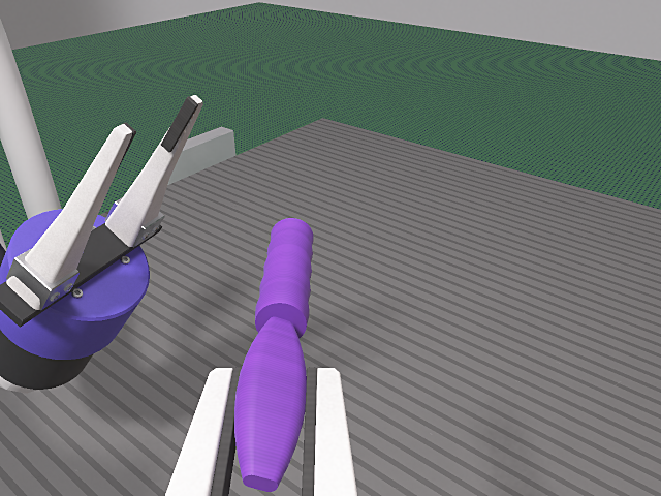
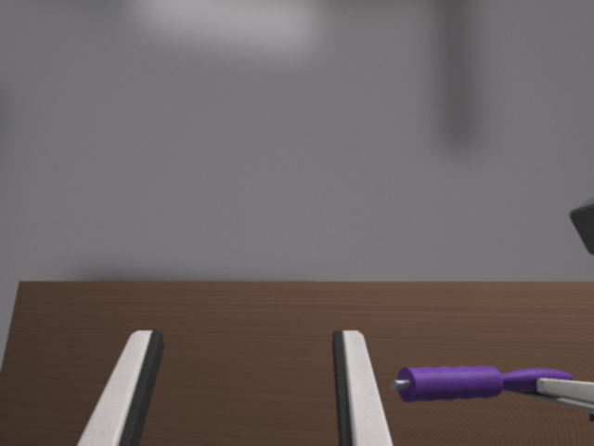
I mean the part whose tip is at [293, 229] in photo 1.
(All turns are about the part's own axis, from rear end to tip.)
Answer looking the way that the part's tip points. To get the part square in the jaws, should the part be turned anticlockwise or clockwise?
Anticlockwise
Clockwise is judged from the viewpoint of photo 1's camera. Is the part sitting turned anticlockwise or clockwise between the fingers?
Clockwise
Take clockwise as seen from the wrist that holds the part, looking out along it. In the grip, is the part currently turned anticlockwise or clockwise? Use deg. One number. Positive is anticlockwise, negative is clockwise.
-21.9
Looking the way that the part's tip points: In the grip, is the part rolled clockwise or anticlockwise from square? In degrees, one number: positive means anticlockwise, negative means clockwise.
-21.9
